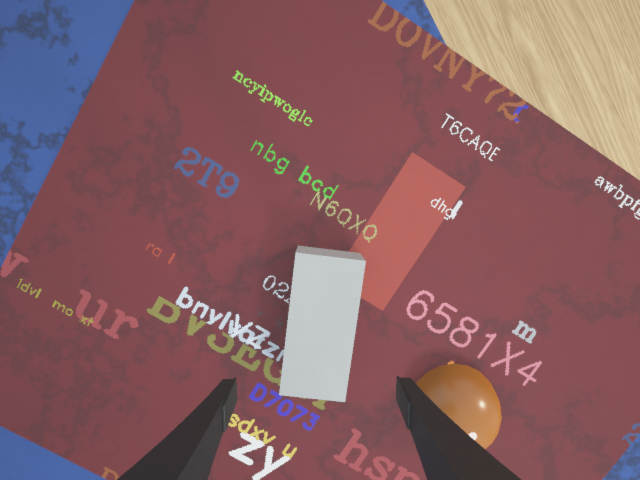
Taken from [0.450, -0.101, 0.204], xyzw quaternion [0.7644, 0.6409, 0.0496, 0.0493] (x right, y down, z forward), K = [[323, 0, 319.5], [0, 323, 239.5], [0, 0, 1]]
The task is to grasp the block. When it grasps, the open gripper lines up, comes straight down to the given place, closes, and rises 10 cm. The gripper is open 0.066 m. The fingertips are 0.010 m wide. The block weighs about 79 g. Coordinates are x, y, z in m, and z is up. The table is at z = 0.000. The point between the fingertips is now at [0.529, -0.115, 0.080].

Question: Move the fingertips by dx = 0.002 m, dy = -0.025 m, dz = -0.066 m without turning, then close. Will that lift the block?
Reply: No.

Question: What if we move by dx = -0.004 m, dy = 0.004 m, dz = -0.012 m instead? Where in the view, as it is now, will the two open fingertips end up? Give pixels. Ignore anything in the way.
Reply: [249, 363] and [396, 362]

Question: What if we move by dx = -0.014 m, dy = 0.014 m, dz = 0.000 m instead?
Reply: [265, 352] and [426, 351]

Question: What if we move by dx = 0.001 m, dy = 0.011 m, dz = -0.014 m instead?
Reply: [268, 369] and [412, 368]

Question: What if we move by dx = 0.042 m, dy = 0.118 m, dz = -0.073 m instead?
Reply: [455, 350] and [555, 349]
